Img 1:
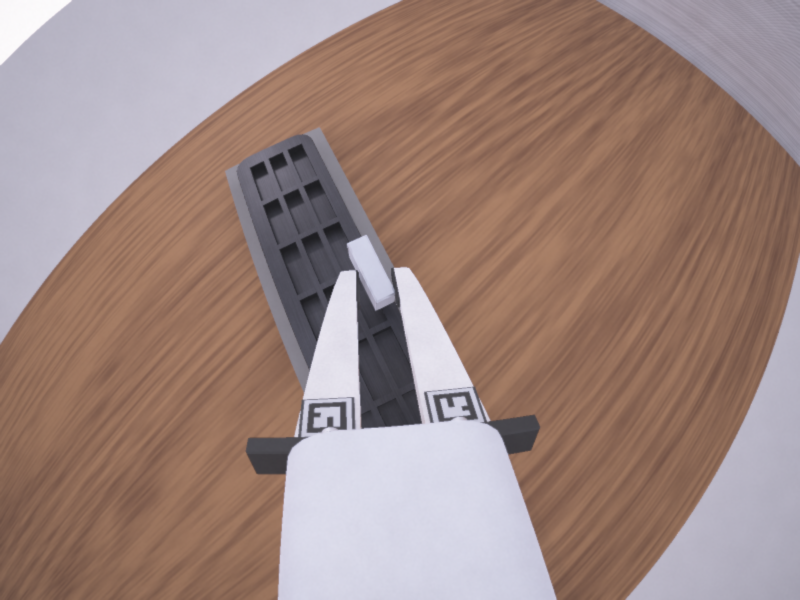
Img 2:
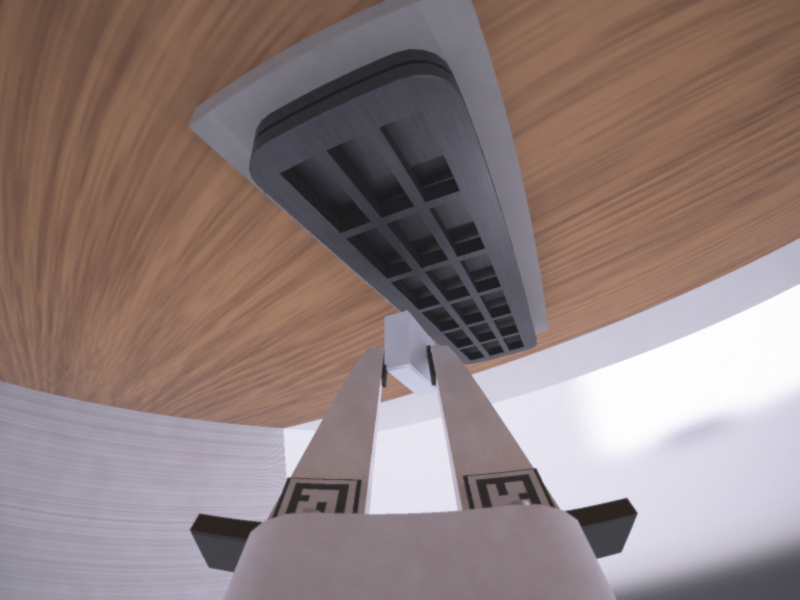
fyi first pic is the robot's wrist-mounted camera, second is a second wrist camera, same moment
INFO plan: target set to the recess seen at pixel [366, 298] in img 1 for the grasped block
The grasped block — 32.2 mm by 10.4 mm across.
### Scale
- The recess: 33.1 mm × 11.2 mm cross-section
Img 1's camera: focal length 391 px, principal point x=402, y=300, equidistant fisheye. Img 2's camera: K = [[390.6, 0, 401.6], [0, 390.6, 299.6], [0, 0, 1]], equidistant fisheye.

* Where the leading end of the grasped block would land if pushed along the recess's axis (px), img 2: x=407, y=300
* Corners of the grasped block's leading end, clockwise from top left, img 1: x=351, y=258, x=366, y=251, x=391, y=301, x=376, y=308

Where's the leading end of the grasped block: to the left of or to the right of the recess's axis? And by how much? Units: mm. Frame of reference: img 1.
Right, 5.8 mm

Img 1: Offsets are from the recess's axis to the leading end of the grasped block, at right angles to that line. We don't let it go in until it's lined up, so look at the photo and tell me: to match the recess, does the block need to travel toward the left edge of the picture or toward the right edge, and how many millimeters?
Toward the left edge, 5.8 mm
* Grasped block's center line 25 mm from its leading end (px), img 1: x=371, y=267

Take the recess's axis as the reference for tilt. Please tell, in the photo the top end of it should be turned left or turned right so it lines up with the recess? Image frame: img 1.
left

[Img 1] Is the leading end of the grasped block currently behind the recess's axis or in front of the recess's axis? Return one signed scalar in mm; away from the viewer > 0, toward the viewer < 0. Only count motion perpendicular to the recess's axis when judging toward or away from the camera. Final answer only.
+4.7

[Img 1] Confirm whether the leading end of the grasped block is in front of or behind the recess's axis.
Behind
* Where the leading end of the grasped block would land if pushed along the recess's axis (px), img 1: x=373, y=288

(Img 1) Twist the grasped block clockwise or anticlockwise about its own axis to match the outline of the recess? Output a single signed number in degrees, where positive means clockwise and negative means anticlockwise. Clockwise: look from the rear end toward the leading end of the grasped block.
+1
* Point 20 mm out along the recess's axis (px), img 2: x=424, y=336
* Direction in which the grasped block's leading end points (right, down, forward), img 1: [-0.08, 0.17, 0.98]
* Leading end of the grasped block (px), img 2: x=411, y=329
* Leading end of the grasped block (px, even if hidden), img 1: x=371, y=279

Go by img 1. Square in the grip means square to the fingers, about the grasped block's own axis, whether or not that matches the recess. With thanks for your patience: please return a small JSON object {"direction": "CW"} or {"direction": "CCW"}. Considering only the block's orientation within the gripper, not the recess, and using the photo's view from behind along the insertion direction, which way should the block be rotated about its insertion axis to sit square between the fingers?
{"direction": "CW"}
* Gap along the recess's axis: 13.9 mm
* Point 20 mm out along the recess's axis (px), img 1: x=361, y=286
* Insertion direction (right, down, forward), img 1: [0.02, 0.30, 0.95]

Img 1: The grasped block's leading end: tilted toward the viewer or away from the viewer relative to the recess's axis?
Away
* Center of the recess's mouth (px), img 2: x=417, y=293

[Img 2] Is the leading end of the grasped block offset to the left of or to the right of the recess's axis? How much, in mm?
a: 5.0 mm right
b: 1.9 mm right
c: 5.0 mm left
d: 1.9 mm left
c

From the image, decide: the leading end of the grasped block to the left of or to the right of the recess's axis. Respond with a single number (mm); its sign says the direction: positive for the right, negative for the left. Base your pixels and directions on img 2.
-5.0

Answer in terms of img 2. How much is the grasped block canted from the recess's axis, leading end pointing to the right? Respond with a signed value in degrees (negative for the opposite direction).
+5

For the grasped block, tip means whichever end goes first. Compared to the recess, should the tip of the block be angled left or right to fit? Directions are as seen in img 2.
Left.
